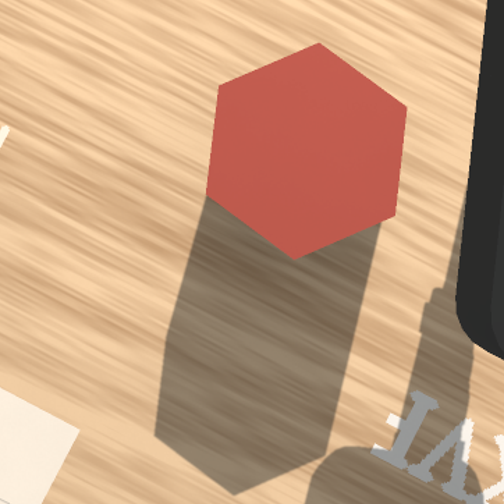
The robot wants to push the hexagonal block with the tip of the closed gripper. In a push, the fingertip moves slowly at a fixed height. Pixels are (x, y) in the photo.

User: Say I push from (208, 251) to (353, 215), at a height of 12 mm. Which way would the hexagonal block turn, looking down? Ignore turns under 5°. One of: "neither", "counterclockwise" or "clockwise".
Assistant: counterclockwise
